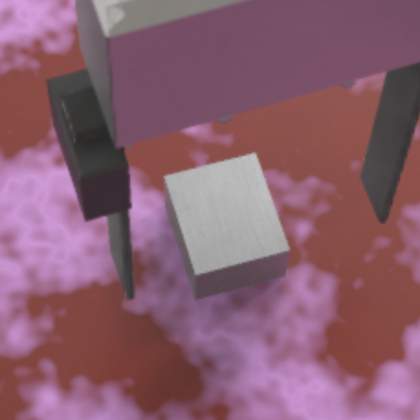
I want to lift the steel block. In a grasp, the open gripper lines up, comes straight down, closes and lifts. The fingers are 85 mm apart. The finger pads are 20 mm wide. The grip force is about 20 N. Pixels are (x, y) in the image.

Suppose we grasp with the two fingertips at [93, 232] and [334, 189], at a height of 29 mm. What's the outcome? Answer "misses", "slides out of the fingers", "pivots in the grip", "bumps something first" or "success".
misses
